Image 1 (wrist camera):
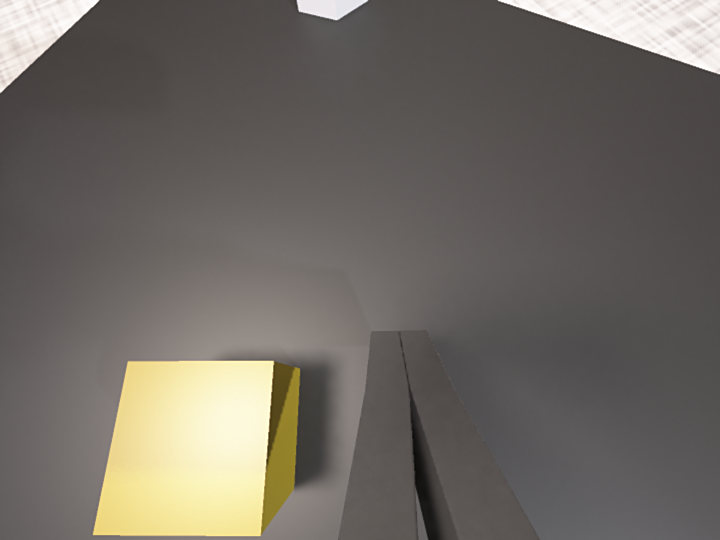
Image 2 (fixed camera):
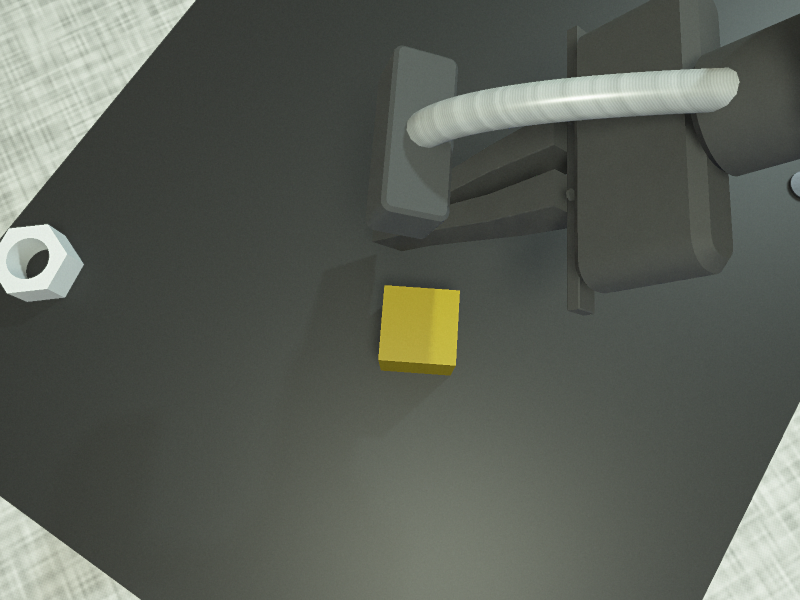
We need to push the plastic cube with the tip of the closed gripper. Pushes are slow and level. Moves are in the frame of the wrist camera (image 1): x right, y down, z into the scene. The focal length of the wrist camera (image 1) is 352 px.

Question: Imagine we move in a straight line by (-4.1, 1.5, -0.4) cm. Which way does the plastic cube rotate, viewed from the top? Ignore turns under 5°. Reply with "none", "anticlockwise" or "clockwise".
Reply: none

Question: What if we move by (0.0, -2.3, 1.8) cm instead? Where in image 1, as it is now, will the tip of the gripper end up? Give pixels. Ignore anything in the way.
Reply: (393, 284)
